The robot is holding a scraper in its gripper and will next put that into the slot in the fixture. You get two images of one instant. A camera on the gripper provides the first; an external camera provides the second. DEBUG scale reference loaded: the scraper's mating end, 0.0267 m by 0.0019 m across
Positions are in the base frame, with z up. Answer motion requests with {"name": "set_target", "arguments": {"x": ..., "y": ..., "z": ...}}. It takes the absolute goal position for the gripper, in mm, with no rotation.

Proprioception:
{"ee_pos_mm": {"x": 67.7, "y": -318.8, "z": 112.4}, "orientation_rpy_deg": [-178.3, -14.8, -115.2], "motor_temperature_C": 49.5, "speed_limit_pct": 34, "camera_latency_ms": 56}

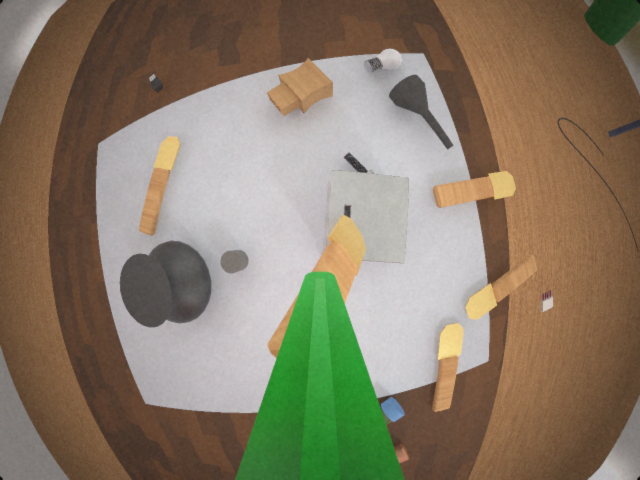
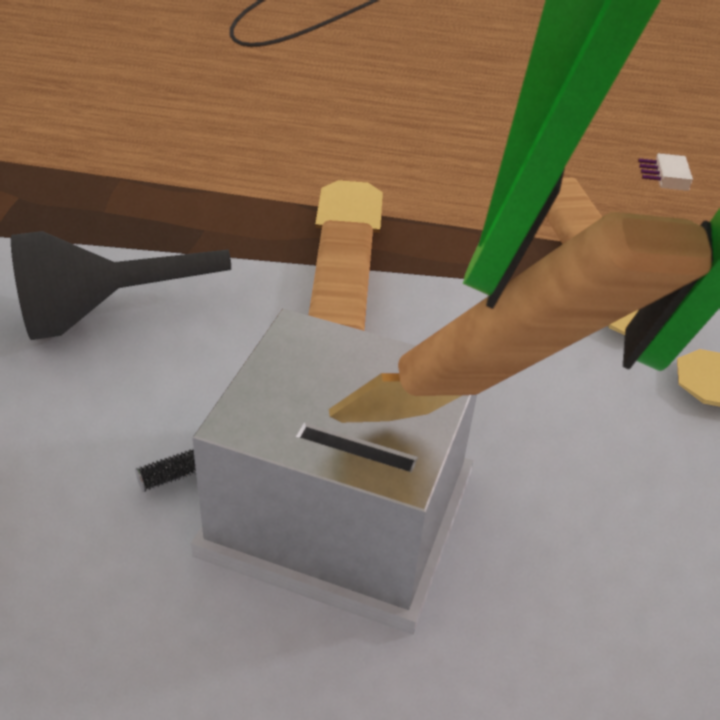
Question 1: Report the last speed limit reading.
34%
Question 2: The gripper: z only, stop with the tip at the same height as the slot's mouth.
{"name": "set_target", "arguments": {"x": 67.7, "y": -318.8, "z": 109.2}}
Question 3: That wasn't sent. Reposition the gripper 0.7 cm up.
{"name": "set_target", "arguments": {"x": 67.7, "y": -318.8, "z": 119.4}}
